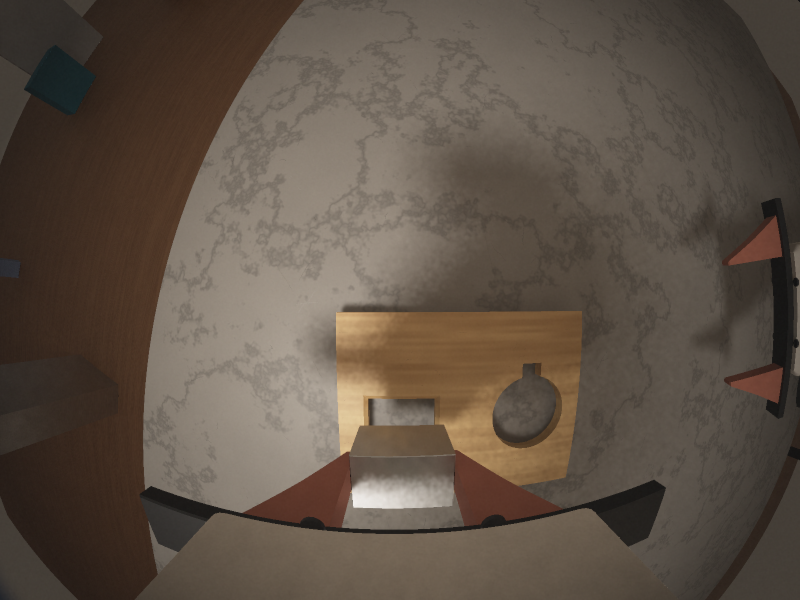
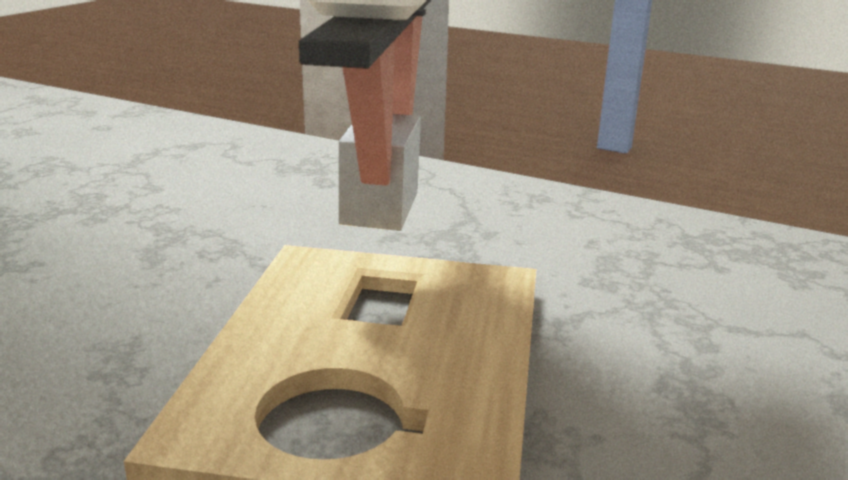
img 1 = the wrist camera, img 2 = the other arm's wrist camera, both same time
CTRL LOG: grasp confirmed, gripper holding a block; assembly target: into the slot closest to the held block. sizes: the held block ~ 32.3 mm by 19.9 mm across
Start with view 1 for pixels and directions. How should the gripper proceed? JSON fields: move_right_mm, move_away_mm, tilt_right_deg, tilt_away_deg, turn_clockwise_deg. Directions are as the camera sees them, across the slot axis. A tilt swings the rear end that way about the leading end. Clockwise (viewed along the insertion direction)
{"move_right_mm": 0.0, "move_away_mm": -0.1, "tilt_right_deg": 0, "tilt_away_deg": 1, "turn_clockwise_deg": 1}
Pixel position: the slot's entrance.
(401, 419)
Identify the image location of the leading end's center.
(402, 448)
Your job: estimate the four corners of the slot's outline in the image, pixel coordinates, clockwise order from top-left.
(367, 399), (436, 399), (435, 438), (368, 438)
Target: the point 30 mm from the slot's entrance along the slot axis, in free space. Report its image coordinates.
(402, 445)
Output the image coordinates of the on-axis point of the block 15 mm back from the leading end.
(402, 465)
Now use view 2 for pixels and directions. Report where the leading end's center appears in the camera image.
(380, 208)
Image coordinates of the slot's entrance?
(380, 295)
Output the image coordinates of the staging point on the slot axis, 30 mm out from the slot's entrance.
(380, 215)
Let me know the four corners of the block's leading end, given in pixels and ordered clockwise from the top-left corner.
(361, 187), (417, 193), (401, 231), (338, 225)
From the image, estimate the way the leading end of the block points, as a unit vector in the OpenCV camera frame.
[-0.04, 0.90, 0.43]
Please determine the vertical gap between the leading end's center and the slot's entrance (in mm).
33
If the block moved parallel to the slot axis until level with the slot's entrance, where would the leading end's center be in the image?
(380, 295)
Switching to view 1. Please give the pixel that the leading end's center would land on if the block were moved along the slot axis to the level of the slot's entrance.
(401, 420)
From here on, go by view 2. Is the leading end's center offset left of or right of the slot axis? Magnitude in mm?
0 mm
